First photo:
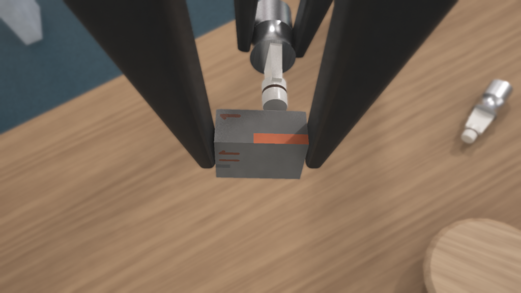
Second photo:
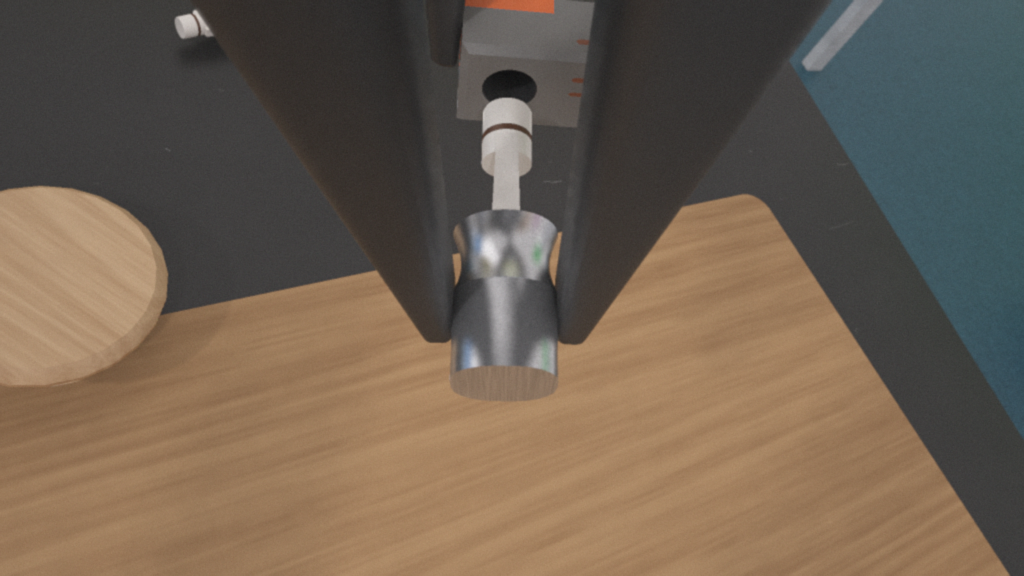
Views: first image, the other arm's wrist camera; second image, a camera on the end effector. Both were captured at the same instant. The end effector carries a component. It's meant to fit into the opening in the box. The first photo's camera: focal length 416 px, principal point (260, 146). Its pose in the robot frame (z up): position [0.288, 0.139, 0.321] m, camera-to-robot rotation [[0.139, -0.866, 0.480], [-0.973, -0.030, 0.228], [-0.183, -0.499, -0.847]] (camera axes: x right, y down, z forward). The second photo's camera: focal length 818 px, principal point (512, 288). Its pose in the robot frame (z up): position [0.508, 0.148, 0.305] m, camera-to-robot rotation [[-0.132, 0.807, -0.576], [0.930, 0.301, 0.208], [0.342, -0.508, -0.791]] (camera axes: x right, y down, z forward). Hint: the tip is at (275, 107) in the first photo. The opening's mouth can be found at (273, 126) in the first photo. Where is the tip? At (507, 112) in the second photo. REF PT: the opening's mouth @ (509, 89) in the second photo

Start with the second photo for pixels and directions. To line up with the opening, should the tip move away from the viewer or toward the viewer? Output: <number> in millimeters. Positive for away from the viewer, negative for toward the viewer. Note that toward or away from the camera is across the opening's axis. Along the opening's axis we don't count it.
1.8
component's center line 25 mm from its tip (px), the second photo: (506, 216)
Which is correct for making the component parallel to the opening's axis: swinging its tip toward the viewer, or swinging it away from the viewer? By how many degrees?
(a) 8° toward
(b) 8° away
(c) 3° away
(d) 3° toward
c
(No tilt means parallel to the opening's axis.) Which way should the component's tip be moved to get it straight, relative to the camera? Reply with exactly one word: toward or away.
away
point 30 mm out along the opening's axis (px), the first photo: (271, 70)
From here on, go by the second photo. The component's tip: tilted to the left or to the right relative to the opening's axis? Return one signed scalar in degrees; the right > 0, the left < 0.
0
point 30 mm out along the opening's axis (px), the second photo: (508, 206)
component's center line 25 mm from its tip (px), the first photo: (273, 64)
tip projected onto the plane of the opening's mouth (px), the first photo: (275, 123)
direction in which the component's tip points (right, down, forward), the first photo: [0.01, 0.79, -0.61]
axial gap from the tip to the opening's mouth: 7.9 mm
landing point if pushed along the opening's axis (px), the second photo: (507, 83)
